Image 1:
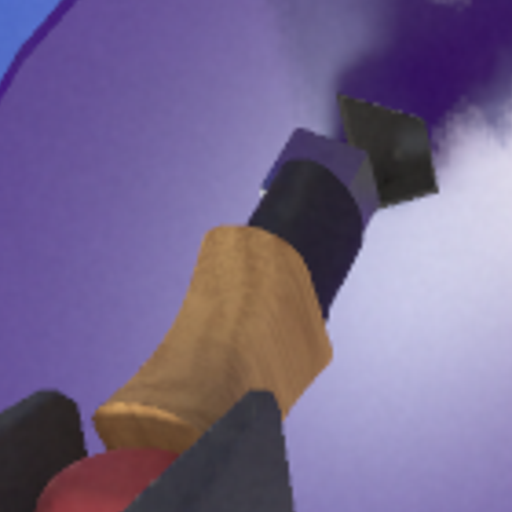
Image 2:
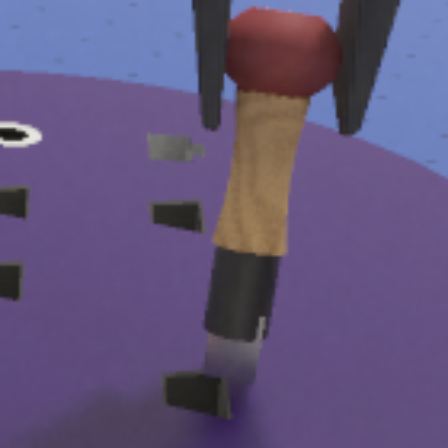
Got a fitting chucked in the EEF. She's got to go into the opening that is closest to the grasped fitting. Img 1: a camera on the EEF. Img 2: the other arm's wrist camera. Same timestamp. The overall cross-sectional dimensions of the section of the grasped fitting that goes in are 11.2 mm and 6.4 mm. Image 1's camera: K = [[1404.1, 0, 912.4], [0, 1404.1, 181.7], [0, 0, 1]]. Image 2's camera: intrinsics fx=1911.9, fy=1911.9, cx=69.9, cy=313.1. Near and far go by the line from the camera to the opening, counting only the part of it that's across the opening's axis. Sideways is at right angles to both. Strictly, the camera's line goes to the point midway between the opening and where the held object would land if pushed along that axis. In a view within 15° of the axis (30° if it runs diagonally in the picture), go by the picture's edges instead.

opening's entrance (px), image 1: (391, 155)
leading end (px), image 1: (342, 171)
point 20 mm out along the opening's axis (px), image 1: (304, 269)
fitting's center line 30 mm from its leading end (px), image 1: (199, 429)
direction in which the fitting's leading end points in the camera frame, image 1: [0.10, -0.71, 0.70]
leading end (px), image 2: (228, 373)
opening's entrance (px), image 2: (195, 390)
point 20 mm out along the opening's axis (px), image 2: (214, 242)
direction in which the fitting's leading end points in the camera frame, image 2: [-0.14, 0.97, 0.18]
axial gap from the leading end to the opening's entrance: 3 mm
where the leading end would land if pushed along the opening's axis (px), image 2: (226, 392)
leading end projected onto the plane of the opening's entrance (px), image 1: (353, 157)
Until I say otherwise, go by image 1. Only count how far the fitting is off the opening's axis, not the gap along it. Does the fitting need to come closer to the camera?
Yes.
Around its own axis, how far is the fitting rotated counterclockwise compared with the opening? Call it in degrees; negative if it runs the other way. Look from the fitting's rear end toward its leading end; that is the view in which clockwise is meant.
-7.4
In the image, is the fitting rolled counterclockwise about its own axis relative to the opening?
no
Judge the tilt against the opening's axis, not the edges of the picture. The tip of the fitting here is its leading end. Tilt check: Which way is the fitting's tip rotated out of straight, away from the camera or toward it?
The tip is rotated 13.5° toward the camera.
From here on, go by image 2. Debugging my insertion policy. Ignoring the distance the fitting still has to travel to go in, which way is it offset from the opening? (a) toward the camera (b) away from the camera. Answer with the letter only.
b
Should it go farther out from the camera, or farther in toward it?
Farther in toward the camera, 1 mm.
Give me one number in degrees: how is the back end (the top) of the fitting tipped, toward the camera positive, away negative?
-15.3°
